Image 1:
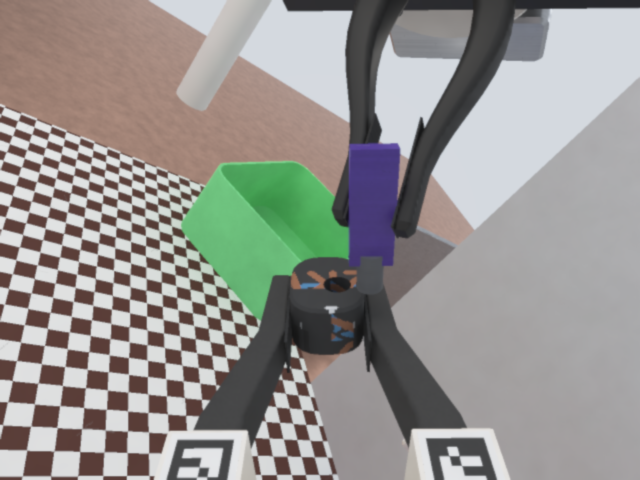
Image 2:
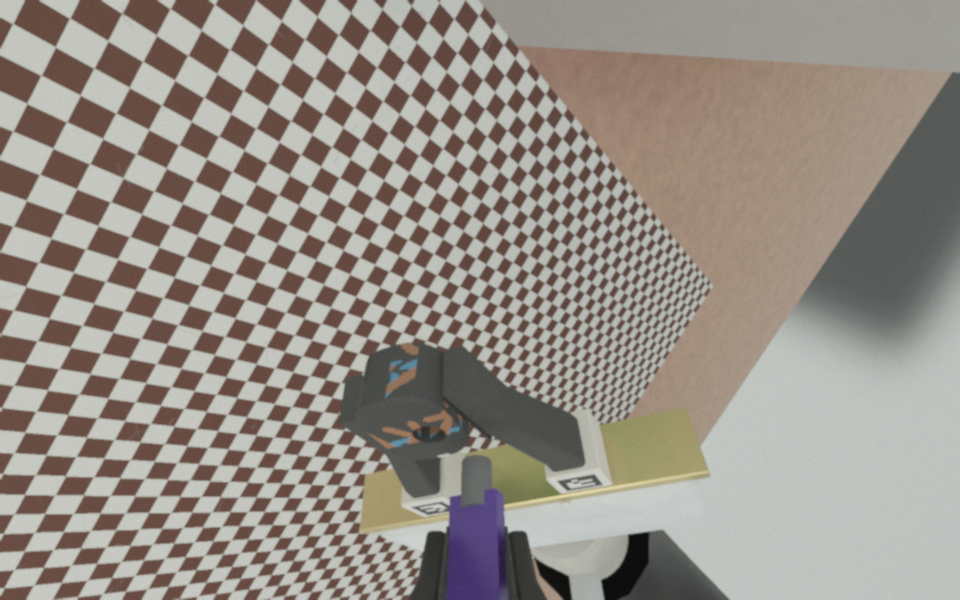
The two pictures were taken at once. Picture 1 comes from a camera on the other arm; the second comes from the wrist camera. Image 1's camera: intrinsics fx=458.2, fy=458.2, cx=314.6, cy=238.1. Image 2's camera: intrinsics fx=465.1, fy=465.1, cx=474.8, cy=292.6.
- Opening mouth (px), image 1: (337, 284)
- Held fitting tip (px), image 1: (369, 287)
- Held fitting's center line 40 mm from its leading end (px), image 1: (374, 146)
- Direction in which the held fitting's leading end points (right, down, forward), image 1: [0.03, 0.88, 0.48]
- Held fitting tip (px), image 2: (476, 461)
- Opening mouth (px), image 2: (429, 434)
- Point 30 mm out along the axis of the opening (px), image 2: (418, 575)
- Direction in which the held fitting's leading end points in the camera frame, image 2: [0.00, -0.71, 0.70]
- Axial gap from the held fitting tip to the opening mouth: 5 mm
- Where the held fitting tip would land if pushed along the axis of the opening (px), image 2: (476, 442)
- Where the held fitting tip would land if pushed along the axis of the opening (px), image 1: (368, 301)
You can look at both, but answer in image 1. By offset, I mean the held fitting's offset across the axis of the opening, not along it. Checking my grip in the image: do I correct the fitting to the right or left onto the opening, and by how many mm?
Left, 9 mm
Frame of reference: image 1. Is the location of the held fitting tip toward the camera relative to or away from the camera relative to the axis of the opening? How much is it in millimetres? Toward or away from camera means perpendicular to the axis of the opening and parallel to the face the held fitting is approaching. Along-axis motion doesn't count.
Toward, 8 mm
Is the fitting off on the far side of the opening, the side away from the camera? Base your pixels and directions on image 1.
No
